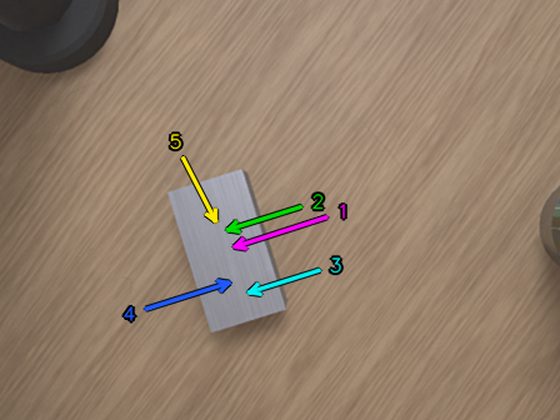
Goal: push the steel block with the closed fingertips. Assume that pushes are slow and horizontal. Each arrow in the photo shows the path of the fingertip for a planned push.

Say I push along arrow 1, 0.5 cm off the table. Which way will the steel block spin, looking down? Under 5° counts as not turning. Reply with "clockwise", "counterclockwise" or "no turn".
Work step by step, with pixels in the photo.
The push goes from (326, 217) to (234, 246).
In the photo, it goes mostly left.
The center of mass is at (230, 248).
The push's line passes through the center of mass.
Pushing left, through the center of mass, slides it with almost no turn.
Answer: no turn
